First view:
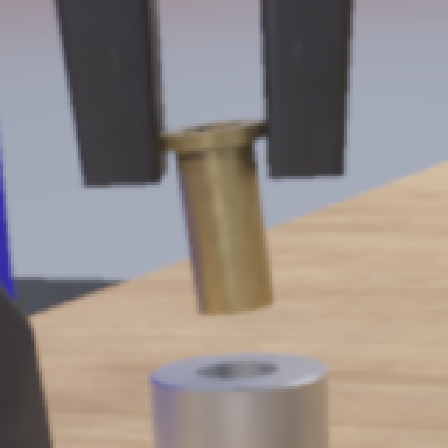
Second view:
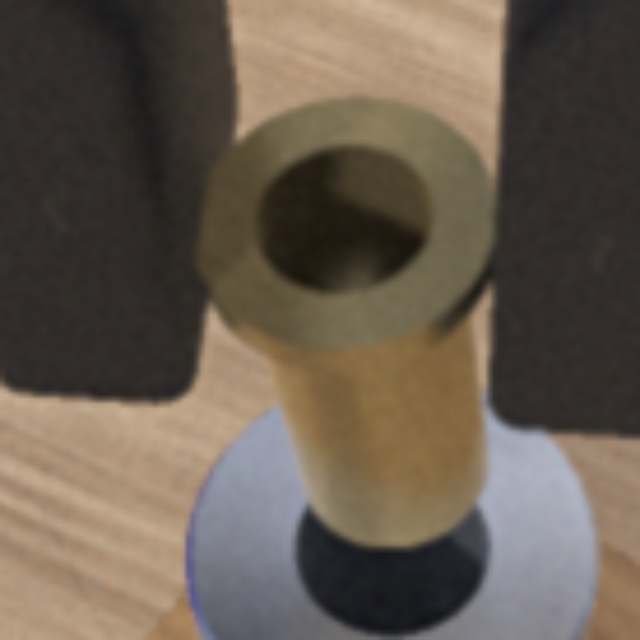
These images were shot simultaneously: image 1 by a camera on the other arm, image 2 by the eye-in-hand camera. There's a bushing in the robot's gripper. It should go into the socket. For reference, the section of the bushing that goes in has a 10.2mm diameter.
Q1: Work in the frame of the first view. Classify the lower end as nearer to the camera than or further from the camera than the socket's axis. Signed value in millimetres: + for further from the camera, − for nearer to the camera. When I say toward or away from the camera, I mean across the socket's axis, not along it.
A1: 1.1
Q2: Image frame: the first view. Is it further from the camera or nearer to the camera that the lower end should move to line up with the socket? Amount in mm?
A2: Nearer, 1.1 mm
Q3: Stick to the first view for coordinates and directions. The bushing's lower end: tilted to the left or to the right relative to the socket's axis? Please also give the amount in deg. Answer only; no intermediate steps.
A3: Right, 5.2 degrees
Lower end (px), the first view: (236,307)
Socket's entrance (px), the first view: (238,370)
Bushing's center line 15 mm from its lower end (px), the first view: (219,187)
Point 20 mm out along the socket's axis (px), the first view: (230,211)
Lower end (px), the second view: (395,461)
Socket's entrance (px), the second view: (392,546)
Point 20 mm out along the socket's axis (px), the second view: (387,361)
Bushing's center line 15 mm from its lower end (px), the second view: (362,307)
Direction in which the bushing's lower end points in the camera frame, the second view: [0.10, 0.56, 0.82]
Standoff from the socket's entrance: 7.9 mm
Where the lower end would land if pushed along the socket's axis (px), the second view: (396,529)
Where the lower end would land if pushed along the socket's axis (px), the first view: (239,368)
